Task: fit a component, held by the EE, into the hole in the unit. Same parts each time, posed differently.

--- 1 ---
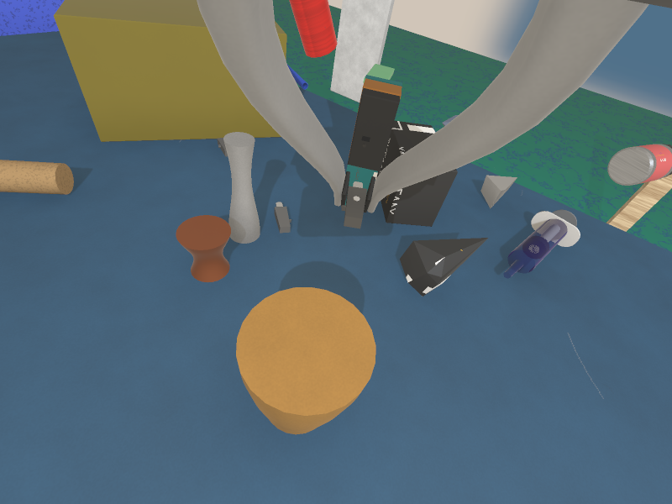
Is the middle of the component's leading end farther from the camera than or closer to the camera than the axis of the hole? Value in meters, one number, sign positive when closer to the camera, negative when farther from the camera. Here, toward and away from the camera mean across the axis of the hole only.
0.0010

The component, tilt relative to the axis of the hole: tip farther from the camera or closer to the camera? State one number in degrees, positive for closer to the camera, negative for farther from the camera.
0
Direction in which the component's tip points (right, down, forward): [0.12, -0.70, 0.71]
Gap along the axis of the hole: 0.0496 m

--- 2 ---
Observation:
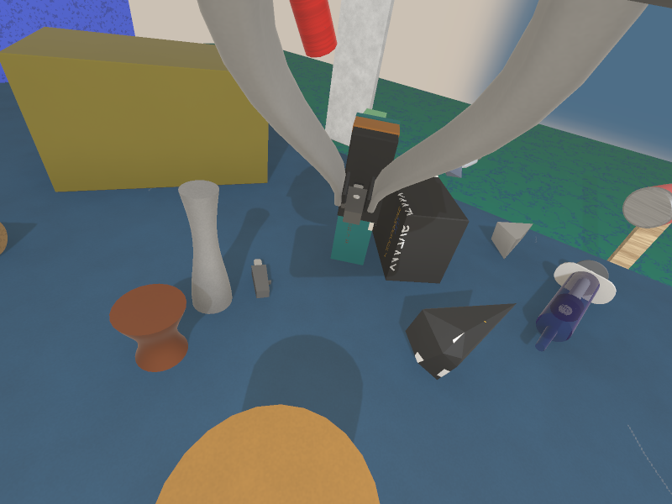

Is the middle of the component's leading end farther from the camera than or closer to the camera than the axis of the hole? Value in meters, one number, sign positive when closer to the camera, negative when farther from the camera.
0.0000

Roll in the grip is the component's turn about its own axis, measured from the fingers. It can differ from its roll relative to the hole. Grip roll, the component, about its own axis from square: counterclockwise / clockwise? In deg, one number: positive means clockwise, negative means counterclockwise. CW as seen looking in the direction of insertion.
0

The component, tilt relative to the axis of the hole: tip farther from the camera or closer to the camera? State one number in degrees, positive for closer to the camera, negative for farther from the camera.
0

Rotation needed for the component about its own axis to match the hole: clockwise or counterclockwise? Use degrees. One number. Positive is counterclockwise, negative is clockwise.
0
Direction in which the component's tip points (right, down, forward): [0.14, -0.60, 0.79]
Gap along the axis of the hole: 0.0007 m
